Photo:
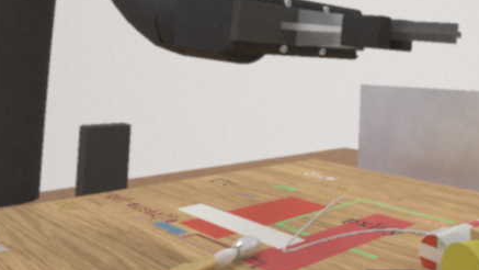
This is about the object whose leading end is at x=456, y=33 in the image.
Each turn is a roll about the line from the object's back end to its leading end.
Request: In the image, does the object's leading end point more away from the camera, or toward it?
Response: Toward
